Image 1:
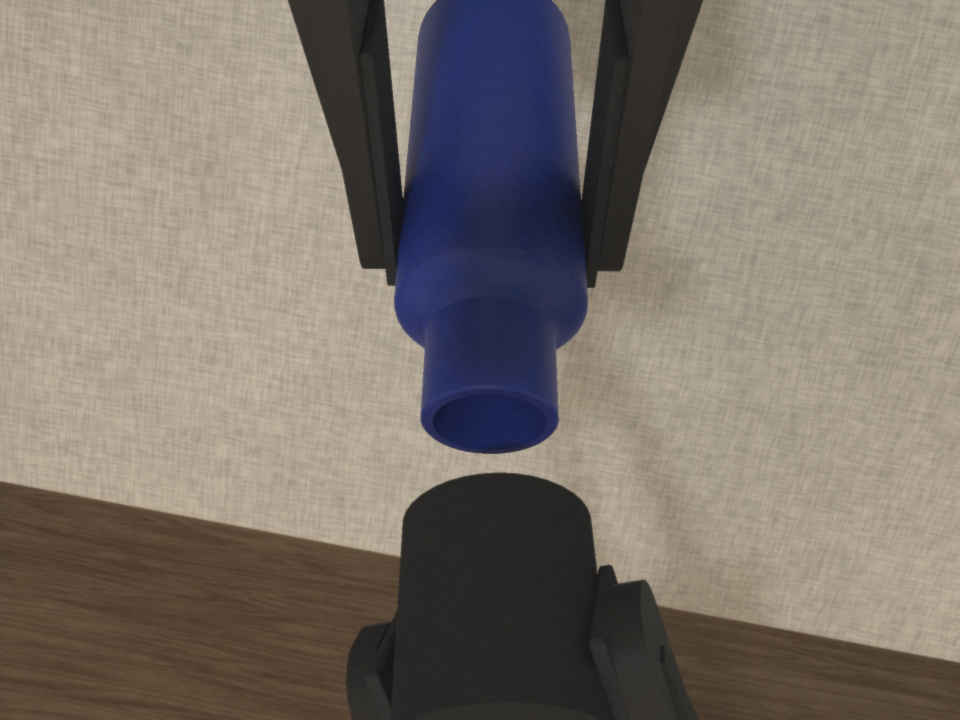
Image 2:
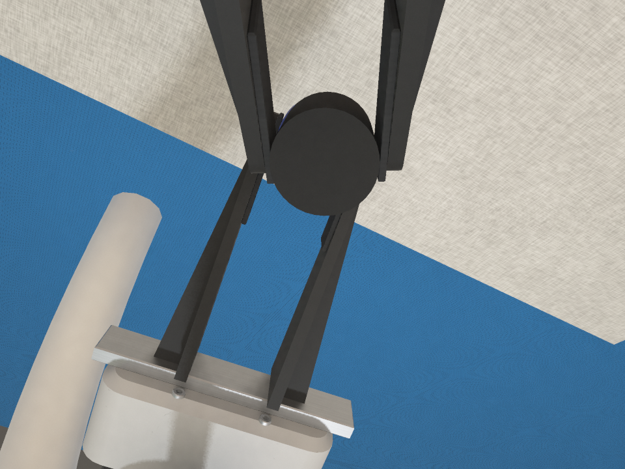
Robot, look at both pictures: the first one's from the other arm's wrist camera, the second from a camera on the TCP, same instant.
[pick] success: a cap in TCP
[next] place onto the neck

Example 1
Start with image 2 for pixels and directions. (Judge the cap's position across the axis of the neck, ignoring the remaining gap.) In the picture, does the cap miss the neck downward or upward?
It misses upward in the picture.
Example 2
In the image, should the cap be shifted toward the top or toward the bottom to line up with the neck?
Toward the bottom
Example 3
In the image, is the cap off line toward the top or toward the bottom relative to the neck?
Toward the top
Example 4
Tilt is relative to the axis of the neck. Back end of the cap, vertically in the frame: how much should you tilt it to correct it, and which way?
8°, up
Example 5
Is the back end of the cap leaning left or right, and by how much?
Left, 5°
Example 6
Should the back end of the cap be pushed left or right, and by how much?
Right, 5°
